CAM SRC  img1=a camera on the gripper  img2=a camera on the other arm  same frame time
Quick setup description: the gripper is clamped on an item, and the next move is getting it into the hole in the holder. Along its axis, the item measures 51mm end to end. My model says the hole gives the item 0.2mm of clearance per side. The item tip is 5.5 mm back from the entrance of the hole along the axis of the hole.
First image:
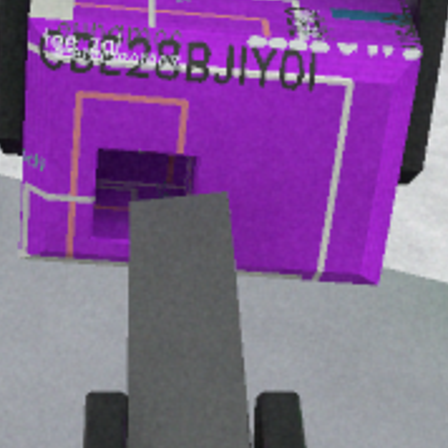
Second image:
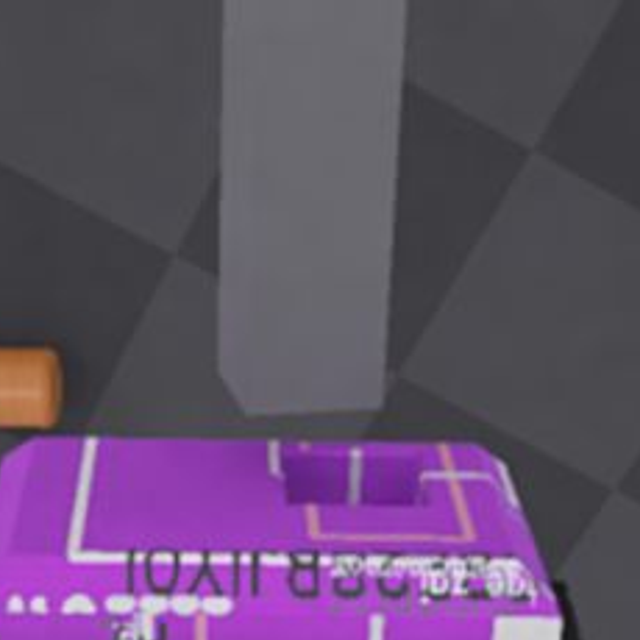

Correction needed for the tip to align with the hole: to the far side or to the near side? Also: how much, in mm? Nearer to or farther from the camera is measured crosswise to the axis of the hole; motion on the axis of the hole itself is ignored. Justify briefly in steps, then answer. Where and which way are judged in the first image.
The first image: tip at (184,239), hole at (143,198)
The second image: tip at (297,388), hole at (353,476)
Let g be the gap along the axis, d the offset away from the first image's camera, and s the offset to the right in the first image
s ≈ 3.6 mm
In the first image it looks 3.6 mm out along the axis: 0.45 g + 0.89 d - 0.02 s = 3.6
In the second image it looks 5.3 mm out along the axis: 0.93 g + 0.37 d - 0.07 s = 5.3
Solving: g = 5.4 mm, d = 1.4 mm
=> near side, 1.4 mm
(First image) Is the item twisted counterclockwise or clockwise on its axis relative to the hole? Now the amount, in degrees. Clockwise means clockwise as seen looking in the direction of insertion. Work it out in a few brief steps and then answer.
Across its tip, its midline runs from (136,244) to (232,234)
Matched to the hole, that would run from (135,236) to (232,243)
So it's rolled about 12° counterclockwise
=> counterclockwise, 12°
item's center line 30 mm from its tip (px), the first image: (191,433)
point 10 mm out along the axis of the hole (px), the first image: (143,252)
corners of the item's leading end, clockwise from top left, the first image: (129,201), (227,191), (236,276), (141,286)
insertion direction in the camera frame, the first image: [-0.01, -0.59, 0.81]
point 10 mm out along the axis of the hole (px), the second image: (361,325)
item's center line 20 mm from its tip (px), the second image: (310,60)
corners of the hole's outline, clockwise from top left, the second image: (281,450), (415,452), (429,504), (286,502)
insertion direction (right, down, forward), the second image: [-0.02, 0.88, 0.47]
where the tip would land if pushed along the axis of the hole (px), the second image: (294,470)
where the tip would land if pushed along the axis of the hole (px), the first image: (182,211)
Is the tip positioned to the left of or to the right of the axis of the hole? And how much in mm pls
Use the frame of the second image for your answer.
left, 3.8 mm
